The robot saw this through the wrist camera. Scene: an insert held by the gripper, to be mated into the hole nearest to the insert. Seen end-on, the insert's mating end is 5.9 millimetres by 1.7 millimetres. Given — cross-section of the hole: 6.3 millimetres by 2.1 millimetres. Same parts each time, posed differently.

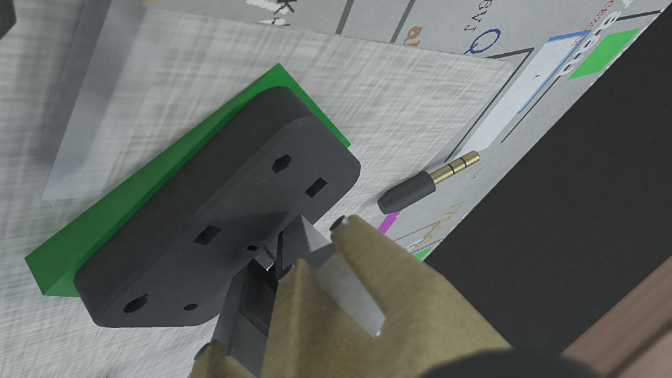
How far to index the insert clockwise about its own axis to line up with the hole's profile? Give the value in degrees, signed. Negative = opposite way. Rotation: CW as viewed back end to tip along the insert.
9.5
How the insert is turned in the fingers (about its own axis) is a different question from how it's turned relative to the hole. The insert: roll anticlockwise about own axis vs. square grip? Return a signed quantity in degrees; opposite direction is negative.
9.5
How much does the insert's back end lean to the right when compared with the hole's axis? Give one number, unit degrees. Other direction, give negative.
2.1
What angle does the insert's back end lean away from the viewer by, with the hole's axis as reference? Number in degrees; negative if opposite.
1.5
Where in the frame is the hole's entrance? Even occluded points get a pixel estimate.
(252, 248)
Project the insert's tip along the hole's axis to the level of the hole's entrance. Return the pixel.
(262, 241)
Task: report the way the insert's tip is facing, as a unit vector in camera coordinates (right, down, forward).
[-0.65, -0.67, 0.36]
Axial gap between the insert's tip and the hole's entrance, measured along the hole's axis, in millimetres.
0 mm

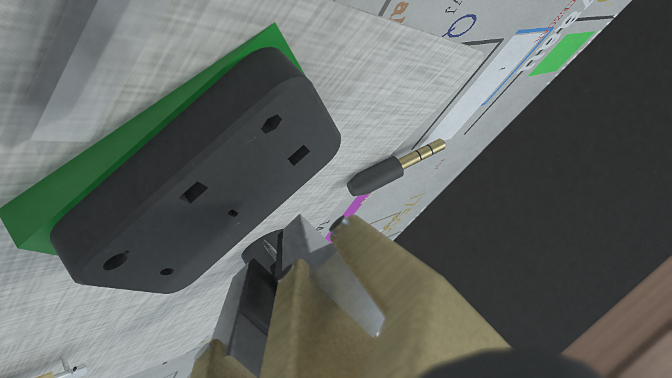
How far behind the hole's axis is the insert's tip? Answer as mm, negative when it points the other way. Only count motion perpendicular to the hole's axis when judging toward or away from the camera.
5
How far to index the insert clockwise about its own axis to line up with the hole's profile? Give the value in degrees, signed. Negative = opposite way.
-3.3
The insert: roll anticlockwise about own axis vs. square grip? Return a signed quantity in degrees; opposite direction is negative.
-8.3
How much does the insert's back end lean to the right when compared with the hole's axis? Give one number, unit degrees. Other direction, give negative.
0.5
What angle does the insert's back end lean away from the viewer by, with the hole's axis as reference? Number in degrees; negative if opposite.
-0.1
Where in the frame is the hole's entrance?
(233, 213)
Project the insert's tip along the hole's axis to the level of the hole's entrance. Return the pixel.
(242, 213)
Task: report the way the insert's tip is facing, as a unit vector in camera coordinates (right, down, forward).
[-0.64, -0.70, 0.33]
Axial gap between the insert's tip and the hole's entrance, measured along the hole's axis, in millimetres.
12 mm

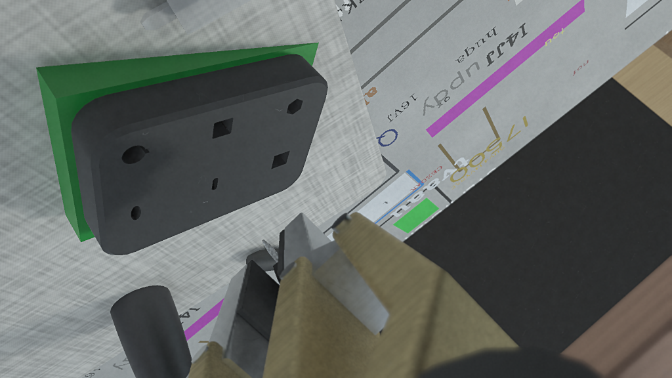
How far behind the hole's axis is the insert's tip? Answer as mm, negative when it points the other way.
-3
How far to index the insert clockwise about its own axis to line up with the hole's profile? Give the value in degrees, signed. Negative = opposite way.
22.3
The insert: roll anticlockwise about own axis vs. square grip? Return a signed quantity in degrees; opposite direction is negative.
-20.7
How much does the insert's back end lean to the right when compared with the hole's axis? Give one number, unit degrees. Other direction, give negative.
2.2
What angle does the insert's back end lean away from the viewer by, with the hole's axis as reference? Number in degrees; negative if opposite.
8.7
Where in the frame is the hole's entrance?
(214, 184)
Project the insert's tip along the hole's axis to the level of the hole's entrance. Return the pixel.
(215, 178)
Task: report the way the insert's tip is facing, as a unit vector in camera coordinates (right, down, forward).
[-0.65, -0.72, 0.25]
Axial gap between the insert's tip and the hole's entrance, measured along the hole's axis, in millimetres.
30 mm

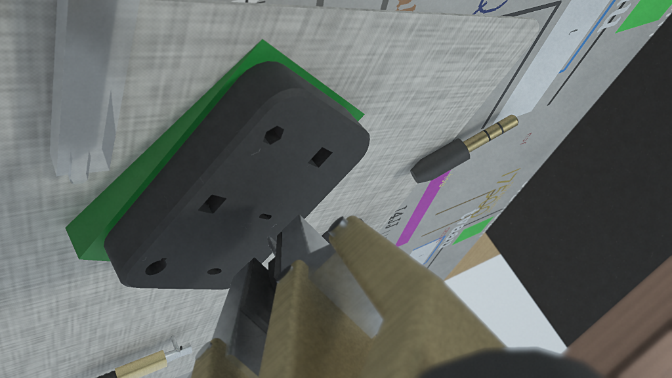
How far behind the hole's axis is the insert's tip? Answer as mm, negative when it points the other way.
-3
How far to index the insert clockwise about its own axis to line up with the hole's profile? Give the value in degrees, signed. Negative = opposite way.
-7.8
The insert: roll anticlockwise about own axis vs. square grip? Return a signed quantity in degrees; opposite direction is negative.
1.1
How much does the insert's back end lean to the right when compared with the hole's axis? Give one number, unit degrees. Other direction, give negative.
-3.3
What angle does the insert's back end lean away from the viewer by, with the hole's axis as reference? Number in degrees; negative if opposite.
-4.3
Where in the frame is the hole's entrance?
(265, 216)
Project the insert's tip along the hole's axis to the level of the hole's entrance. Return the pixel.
(255, 217)
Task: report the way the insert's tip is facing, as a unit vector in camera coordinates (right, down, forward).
[-0.50, -0.68, 0.53]
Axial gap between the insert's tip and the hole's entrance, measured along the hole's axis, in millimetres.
9 mm

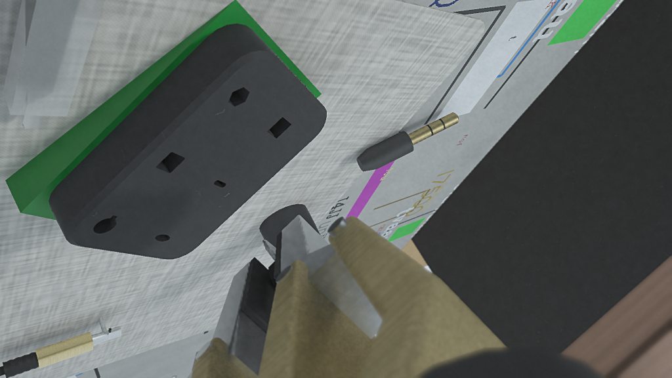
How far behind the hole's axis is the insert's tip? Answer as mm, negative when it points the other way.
1
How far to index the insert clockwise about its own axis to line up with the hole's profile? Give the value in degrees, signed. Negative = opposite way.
-1.0
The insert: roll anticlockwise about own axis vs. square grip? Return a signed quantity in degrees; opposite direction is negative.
0.6
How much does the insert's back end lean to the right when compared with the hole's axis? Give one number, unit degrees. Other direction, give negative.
2.2
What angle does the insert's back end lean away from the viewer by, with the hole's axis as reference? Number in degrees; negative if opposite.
-0.2
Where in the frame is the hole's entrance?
(220, 183)
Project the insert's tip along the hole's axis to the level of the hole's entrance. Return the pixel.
(223, 182)
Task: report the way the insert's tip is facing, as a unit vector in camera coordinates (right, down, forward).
[-0.62, -0.68, 0.39]
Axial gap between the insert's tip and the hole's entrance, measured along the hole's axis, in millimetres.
27 mm

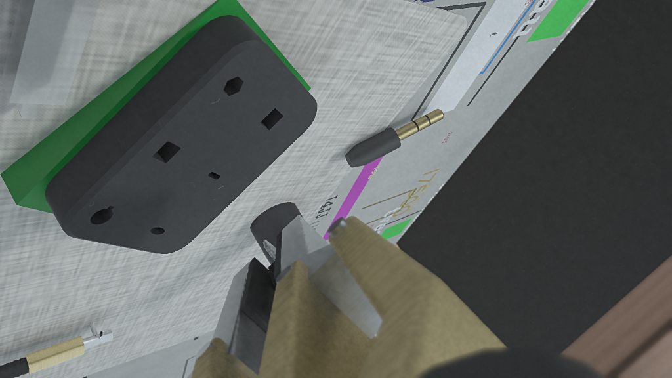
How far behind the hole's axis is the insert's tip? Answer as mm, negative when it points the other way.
0
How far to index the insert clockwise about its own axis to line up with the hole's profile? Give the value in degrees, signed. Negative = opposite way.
0.0
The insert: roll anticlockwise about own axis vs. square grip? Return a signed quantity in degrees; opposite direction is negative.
0.0
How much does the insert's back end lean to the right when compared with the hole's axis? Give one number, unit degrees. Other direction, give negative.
0.0
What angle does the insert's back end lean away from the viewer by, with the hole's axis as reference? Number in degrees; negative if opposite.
0.0
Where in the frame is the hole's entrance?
(214, 175)
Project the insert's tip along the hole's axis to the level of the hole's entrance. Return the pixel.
(214, 175)
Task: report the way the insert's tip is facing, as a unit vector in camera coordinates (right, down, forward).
[-0.62, -0.68, 0.39]
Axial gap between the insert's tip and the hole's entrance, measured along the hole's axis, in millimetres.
31 mm

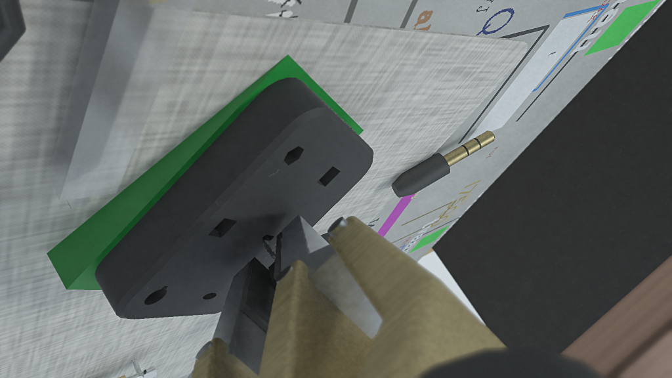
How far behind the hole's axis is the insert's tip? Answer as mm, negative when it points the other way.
0
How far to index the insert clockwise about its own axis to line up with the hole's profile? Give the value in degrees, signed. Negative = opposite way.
-3.4
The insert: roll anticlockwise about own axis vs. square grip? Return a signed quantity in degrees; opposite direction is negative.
0.0
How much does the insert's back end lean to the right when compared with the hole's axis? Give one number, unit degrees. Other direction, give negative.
0.0
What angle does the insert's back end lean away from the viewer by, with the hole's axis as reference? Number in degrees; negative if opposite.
0.0
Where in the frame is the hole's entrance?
(268, 237)
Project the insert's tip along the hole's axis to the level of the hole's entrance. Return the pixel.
(264, 240)
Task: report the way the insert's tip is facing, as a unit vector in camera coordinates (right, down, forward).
[-0.62, -0.69, 0.38]
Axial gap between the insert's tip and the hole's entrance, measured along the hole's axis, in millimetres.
0 mm
